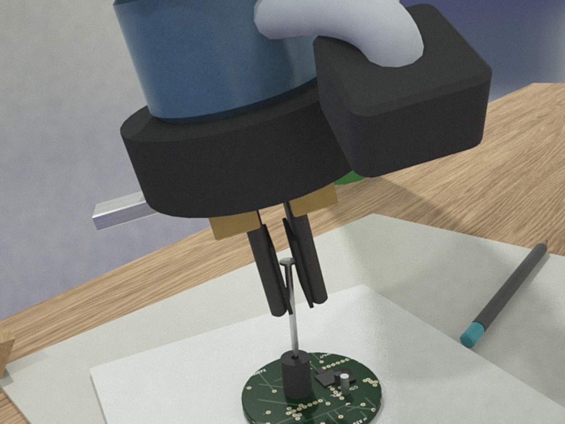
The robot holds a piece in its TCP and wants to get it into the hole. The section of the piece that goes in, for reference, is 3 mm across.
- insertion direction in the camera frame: [0.08, 0.95, 0.31]

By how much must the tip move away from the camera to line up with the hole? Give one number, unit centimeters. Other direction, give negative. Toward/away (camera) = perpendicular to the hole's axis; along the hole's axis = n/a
0.01

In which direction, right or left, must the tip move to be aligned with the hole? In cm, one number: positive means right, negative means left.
-0.05
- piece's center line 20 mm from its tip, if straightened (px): [292, 314]
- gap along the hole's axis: 0.01 cm
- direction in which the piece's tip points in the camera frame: [0.08, 0.95, 0.31]
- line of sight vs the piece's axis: 58°
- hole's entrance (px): [294, 357]
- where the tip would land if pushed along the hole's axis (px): [296, 357]
